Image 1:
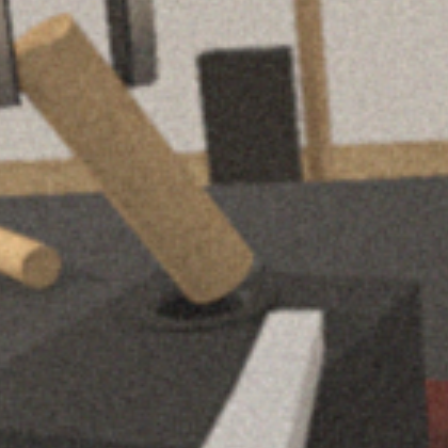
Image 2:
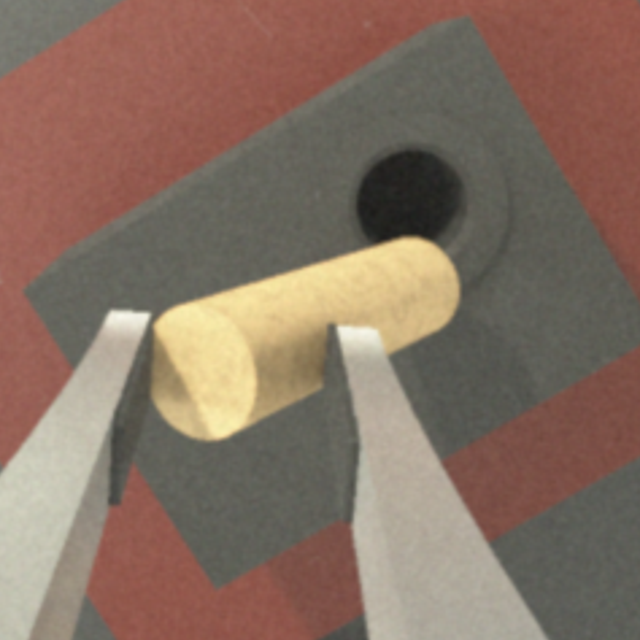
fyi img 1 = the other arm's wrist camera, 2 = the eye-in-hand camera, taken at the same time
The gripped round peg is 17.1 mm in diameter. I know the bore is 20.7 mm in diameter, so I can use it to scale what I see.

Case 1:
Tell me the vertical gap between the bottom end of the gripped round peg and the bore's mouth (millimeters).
9.8 mm
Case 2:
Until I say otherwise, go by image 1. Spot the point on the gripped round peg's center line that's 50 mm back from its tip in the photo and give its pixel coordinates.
(85, 103)
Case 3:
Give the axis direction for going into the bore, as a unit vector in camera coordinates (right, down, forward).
[0.06, 0.94, 0.34]
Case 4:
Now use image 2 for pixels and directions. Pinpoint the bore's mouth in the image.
(412, 206)
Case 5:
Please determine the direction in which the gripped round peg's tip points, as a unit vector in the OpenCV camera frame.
[0.54, -0.08, 0.84]
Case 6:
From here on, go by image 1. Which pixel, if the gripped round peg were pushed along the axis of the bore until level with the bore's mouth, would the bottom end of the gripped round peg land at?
(224, 315)
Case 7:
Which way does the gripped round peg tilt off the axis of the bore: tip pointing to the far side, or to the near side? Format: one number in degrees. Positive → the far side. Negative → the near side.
15
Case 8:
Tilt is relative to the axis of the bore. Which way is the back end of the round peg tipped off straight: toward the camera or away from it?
The back end is tipped toward the camera.
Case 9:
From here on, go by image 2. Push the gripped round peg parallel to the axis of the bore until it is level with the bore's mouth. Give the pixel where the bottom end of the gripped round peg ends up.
(406, 275)
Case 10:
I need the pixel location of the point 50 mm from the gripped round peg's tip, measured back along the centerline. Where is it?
(265, 345)
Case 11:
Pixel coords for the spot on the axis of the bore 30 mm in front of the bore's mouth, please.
(438, 232)
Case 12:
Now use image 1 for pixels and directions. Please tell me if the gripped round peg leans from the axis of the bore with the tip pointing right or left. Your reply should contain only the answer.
Right
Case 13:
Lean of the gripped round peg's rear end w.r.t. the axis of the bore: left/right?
Left
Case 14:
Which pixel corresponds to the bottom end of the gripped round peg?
(219, 274)
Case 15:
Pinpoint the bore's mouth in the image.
(199, 301)
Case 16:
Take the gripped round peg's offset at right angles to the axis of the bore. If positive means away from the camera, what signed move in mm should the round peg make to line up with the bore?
+11.8 mm
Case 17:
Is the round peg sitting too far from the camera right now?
No
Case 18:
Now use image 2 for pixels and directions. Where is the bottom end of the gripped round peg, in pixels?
(413, 286)
